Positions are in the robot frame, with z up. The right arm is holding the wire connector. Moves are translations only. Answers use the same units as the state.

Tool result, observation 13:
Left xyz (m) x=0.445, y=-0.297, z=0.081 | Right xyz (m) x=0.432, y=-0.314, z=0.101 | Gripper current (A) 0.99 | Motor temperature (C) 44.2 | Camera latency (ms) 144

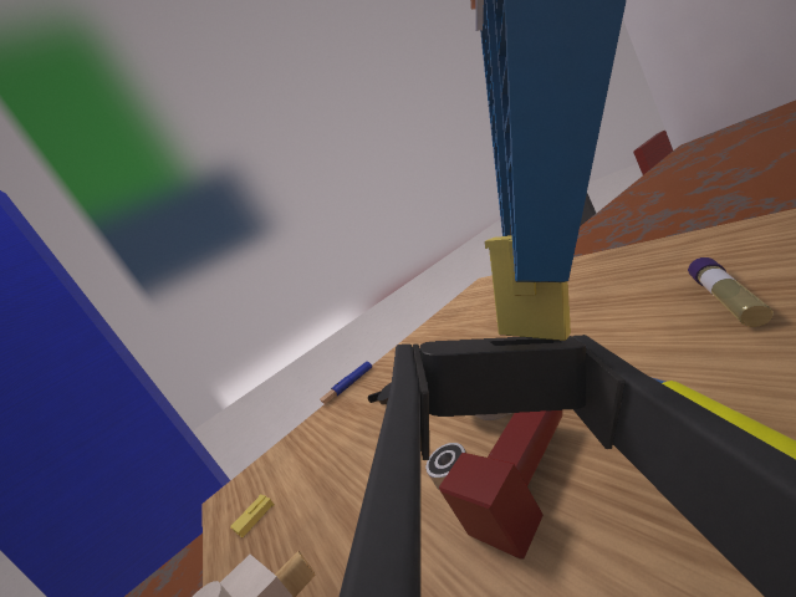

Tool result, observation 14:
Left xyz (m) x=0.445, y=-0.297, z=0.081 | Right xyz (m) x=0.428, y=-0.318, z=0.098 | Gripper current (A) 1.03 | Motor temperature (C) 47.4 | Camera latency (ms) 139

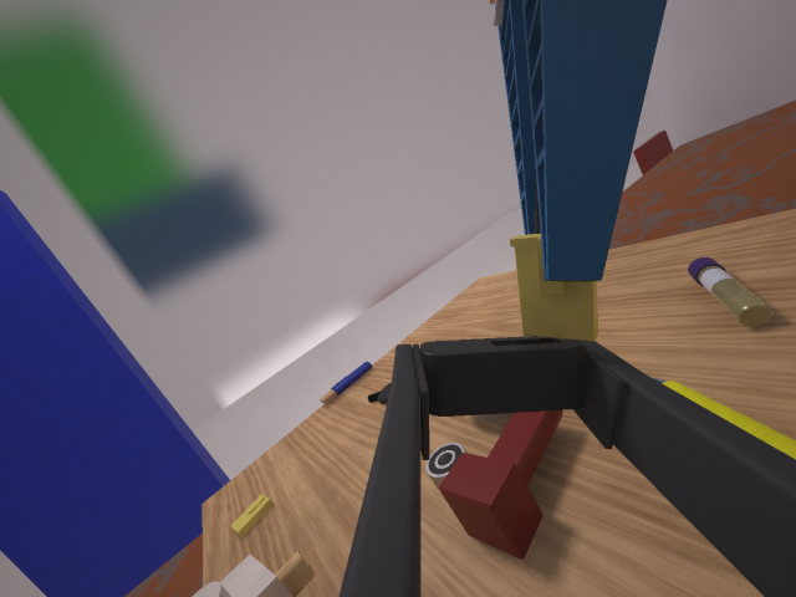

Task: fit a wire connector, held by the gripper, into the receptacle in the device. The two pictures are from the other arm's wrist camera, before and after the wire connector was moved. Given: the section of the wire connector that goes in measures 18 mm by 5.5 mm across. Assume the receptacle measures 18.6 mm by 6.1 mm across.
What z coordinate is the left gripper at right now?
0.081 m

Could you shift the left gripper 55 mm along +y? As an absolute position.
x=0.445, y=-0.242, z=0.081

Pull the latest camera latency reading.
139 ms
